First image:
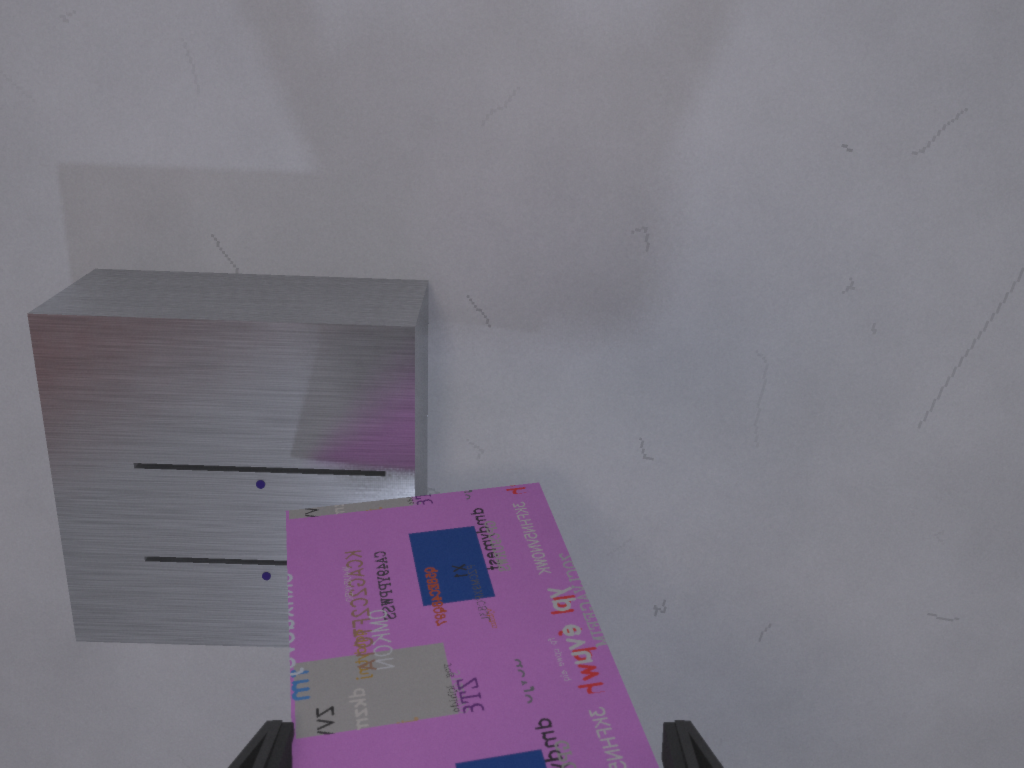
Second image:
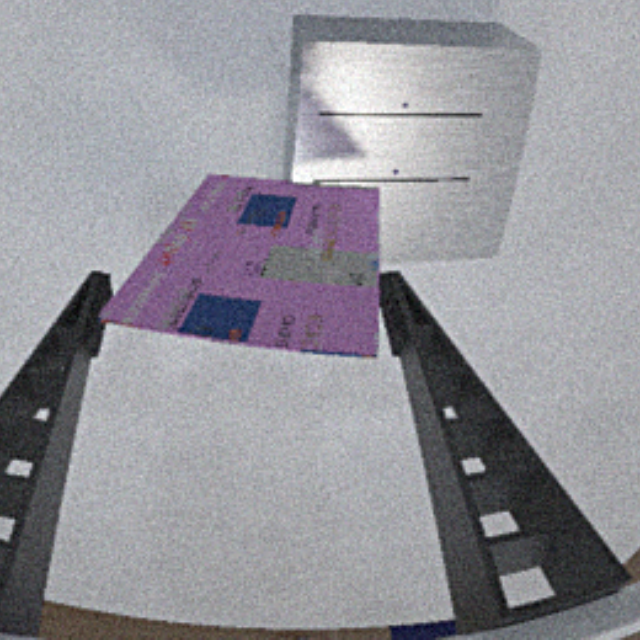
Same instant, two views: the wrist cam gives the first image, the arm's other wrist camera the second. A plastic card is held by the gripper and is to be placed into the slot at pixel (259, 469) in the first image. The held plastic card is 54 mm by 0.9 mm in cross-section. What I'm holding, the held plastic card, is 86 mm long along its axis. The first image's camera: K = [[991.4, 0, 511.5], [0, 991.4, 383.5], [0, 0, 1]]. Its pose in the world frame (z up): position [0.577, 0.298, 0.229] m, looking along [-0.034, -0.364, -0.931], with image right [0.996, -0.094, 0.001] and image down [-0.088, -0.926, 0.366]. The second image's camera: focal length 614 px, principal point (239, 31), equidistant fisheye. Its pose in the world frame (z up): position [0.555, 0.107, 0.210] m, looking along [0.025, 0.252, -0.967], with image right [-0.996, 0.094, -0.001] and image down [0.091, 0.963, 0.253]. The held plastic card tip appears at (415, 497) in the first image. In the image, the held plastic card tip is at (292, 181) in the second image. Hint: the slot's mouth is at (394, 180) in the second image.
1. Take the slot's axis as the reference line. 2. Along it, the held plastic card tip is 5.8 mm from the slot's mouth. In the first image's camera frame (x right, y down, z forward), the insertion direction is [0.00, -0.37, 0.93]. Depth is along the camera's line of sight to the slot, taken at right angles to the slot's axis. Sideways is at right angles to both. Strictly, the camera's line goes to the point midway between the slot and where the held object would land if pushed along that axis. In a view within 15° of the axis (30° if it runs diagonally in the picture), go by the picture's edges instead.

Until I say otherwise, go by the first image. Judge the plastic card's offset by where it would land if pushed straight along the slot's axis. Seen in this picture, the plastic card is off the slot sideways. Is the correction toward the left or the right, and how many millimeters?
Toward the left, 33 mm
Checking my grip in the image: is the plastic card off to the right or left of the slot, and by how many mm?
Right, 33 mm
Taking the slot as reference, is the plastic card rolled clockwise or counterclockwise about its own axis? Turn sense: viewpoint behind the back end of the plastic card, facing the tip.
counterclockwise
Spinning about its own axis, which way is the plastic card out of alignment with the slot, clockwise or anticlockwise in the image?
It's out anticlockwise.
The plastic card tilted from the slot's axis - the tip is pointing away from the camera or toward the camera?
toward
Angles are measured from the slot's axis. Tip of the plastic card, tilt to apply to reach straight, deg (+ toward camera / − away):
-2°
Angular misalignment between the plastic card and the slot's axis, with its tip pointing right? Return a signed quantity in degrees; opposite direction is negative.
-14
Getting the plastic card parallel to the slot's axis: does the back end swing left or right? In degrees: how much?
left, 14 degrees
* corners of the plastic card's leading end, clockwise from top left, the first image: (292, 509), (532, 482), (532, 486), (292, 512)
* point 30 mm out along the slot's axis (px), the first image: (222, 540)
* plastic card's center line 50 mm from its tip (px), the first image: (453, 665)
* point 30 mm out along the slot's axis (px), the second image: (417, 229)
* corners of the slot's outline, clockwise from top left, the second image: (315, 178), (468, 177), (467, 180), (315, 182)
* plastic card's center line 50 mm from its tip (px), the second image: (265, 256)
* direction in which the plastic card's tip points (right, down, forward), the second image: [0.21, -0.12, 0.97]
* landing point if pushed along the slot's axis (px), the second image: (291, 173)
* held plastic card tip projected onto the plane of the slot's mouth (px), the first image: (417, 484)
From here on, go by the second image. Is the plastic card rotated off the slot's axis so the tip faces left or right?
right
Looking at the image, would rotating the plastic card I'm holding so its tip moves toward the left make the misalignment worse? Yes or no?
No
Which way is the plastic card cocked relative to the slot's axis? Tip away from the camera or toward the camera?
away
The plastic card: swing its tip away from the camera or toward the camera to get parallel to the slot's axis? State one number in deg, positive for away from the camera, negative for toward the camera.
-11
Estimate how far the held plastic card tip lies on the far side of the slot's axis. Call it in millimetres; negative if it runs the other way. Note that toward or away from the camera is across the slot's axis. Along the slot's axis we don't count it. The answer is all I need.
-15
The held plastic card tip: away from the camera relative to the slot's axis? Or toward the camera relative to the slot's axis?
toward
